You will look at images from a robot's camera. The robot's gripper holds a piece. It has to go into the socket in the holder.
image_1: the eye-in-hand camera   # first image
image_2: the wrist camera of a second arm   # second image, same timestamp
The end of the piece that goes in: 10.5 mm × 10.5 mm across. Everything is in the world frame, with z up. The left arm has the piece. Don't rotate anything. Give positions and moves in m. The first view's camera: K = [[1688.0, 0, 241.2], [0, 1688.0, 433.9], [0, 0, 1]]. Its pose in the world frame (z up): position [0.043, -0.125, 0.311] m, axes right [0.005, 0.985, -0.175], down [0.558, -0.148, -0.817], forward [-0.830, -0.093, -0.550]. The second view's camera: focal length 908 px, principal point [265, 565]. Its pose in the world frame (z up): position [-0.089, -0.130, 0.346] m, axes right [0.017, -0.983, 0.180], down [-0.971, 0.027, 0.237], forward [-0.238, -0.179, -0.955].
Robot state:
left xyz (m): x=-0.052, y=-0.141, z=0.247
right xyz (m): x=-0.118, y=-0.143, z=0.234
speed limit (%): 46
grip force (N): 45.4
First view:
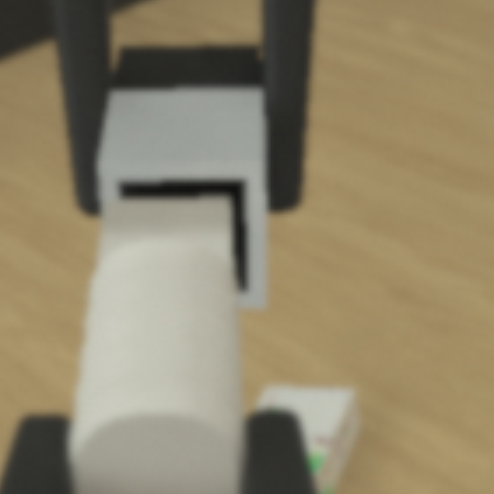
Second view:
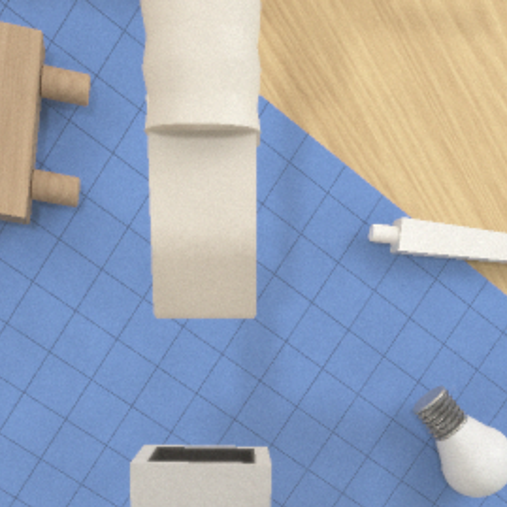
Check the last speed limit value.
46%

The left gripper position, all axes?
x=-0.052, y=-0.141, z=0.247
